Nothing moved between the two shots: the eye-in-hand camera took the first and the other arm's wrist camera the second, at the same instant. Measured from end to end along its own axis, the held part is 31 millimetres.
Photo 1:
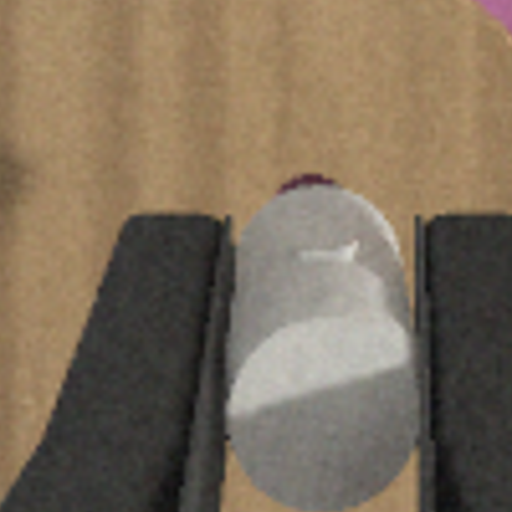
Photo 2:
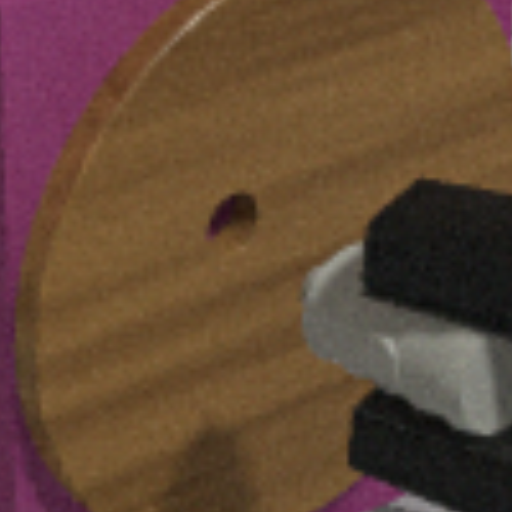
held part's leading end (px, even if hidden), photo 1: (315, 246)
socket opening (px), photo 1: (310, 214)
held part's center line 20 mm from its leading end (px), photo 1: (321, 345)
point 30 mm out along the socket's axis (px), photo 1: (292, 341)
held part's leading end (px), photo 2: (318, 288)
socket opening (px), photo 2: (233, 224)
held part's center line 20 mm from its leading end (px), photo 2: (435, 344)
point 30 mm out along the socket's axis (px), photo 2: (393, 314)
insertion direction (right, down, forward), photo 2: [-0.66, -0.44, 0.61]
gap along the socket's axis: 21.7 mm
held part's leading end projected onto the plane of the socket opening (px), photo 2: (204, 223)
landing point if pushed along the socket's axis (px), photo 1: (325, 168)
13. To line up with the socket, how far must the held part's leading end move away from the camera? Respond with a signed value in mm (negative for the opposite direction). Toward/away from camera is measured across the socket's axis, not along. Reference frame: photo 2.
4.9
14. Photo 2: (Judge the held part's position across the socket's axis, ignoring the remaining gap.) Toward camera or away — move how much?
4.9 mm away from the camera.
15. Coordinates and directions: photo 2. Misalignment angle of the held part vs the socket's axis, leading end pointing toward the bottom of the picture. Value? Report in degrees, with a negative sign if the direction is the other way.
3
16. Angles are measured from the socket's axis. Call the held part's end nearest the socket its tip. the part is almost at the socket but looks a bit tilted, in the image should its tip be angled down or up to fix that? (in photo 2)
its tip should be angled up.
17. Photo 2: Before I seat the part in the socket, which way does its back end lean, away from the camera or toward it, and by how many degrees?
Toward the camera, by 2 degrees.
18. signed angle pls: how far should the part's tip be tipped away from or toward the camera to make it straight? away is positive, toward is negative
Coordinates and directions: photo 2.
-2°
